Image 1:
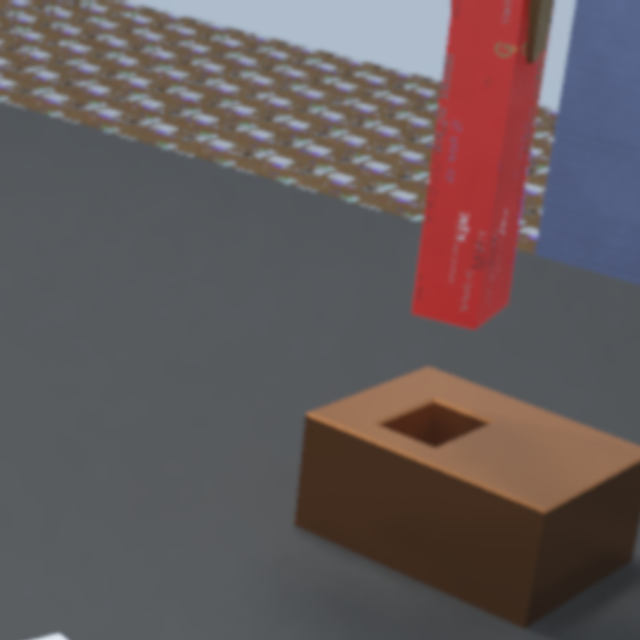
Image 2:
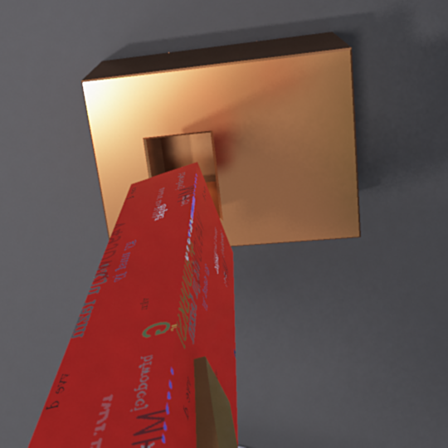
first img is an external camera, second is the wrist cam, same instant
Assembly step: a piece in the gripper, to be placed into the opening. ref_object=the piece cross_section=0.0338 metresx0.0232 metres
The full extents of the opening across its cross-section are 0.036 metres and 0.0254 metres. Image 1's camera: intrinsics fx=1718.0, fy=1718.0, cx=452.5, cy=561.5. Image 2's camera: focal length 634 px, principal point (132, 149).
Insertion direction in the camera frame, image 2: [0.14, -0.31, 0.94]
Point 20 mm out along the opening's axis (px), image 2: (180, 199)
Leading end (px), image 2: (182, 218)
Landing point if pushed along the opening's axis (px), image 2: (189, 174)
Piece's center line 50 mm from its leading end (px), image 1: (480, 166)
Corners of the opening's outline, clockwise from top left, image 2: (145, 139), (210, 133), (220, 218), (157, 223)
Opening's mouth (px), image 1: (434, 422)
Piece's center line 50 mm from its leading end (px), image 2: (169, 298)
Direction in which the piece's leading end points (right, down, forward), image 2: [0.14, -0.31, 0.94]
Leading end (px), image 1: (460, 308)
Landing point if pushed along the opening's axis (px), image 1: (444, 423)

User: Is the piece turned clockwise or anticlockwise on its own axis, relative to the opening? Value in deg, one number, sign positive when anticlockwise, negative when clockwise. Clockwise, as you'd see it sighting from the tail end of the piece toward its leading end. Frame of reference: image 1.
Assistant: +14

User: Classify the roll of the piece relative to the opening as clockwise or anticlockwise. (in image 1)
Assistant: Anticlockwise
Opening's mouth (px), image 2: (183, 179)

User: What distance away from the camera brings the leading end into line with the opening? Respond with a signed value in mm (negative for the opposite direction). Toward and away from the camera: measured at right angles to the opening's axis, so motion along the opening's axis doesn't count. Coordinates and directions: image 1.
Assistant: 0

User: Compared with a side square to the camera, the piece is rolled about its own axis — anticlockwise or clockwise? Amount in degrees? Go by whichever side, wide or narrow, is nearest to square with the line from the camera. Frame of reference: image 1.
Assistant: Clockwise, 18 degrees

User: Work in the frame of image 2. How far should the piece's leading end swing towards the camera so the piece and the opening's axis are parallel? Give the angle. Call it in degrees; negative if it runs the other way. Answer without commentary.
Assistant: 0
